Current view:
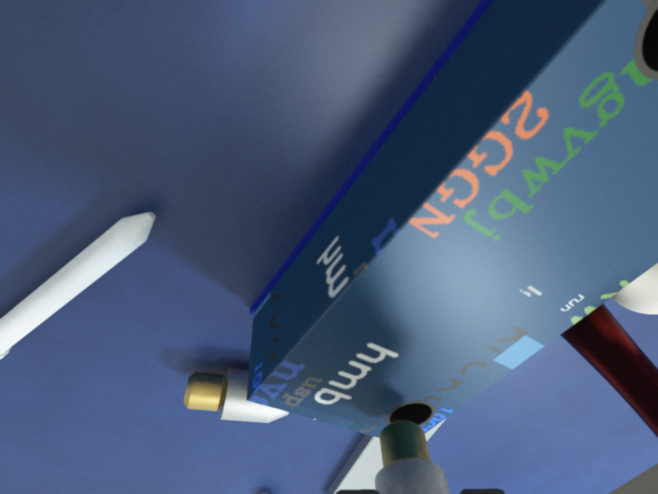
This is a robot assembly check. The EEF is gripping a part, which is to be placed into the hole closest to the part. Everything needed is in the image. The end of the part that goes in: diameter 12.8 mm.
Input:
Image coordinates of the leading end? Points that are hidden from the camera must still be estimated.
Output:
(400, 429)
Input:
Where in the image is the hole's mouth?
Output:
(410, 415)
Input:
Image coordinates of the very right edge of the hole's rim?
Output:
(431, 410)
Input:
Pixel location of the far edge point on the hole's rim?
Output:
(413, 426)
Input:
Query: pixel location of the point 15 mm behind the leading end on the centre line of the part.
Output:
(410, 484)
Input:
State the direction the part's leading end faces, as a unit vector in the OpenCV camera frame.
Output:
[0.00, -0.48, 0.88]
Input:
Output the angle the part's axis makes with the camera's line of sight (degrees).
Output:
56°
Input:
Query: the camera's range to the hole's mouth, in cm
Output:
12.6 cm
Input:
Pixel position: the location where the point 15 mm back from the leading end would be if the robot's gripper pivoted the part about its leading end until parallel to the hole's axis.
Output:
(416, 486)
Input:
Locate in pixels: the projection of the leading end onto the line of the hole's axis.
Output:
(415, 431)
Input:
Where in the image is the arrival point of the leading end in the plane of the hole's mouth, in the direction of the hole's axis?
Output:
(396, 413)
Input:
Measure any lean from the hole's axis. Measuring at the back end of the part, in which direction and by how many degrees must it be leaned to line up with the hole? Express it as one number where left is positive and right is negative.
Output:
-5°
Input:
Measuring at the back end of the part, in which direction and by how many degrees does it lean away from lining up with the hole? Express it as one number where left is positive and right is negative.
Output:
+5°
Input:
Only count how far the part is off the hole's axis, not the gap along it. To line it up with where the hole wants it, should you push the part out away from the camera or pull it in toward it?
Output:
Push out
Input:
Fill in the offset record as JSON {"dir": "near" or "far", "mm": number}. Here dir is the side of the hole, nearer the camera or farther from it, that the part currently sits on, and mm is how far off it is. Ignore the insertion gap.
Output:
{"dir": "near", "mm": 2.9}
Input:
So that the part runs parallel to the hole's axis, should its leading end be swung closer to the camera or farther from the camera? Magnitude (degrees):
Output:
closer, 8°
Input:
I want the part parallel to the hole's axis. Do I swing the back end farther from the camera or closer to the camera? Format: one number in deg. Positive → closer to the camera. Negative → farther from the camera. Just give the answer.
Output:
-8
